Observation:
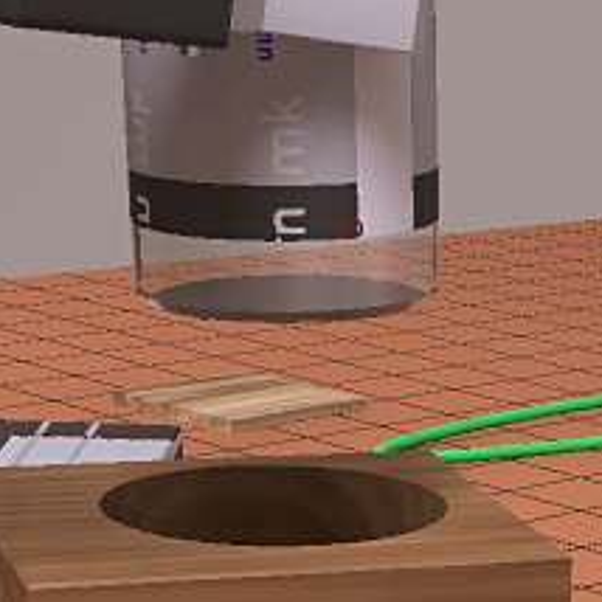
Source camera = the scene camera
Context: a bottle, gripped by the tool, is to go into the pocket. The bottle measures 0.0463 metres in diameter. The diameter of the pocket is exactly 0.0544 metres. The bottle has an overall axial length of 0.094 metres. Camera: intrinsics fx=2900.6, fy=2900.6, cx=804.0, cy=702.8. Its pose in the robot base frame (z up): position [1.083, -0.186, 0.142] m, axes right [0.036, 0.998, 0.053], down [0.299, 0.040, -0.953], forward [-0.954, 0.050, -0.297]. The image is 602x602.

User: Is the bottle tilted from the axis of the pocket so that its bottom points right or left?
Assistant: Right
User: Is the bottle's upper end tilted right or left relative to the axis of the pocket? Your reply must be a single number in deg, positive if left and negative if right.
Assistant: 2
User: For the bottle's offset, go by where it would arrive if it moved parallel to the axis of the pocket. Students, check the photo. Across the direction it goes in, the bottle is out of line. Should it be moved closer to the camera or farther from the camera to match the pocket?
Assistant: Farther
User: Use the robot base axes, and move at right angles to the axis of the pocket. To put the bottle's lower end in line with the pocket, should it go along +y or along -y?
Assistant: -y
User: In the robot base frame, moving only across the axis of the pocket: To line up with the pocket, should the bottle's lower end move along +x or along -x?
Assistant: -x
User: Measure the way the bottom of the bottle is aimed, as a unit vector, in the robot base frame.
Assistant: [-0.01, 0.03, -1.00]
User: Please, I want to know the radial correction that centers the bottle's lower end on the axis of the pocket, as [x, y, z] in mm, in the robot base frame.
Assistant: [-3.2, -2.6, 0.0]
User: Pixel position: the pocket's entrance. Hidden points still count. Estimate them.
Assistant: [275, 503]
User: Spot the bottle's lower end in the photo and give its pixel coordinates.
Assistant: [288, 297]
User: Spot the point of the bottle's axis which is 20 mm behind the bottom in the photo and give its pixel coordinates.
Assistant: [284, 166]
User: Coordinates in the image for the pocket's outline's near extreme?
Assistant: [274, 546]
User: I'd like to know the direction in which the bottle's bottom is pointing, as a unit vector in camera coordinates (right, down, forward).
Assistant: [-0.02, 0.95, 0.31]
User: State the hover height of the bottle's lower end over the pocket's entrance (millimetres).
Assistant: 33.4
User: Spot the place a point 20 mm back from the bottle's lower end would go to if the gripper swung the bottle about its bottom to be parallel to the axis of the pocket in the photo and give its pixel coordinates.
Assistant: [288, 166]
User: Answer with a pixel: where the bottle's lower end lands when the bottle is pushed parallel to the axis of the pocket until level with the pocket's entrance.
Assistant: [288, 509]
